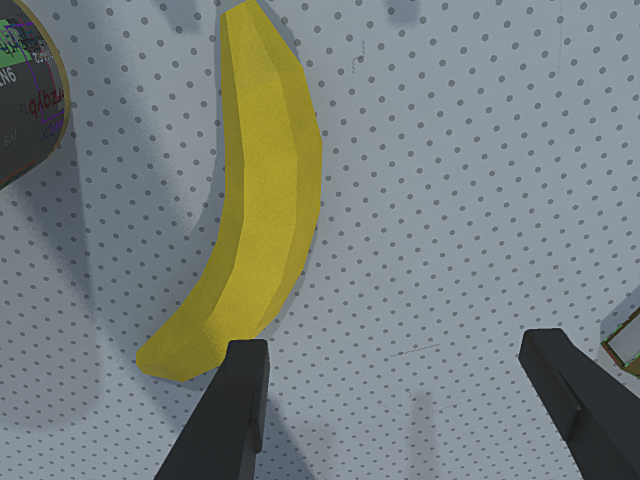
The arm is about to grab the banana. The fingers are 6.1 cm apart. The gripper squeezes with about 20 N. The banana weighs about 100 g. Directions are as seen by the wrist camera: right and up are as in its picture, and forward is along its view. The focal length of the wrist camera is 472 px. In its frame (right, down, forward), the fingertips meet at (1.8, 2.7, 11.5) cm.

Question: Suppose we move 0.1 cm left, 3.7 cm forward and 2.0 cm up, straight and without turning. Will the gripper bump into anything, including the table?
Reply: No.

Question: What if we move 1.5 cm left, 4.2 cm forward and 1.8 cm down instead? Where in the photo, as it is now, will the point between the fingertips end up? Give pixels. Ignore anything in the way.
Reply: (331, 375)

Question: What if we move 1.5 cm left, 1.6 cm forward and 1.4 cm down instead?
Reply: (332, 385)

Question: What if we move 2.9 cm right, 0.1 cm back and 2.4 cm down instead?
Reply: (516, 450)

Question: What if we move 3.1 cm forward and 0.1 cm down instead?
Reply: (378, 329)
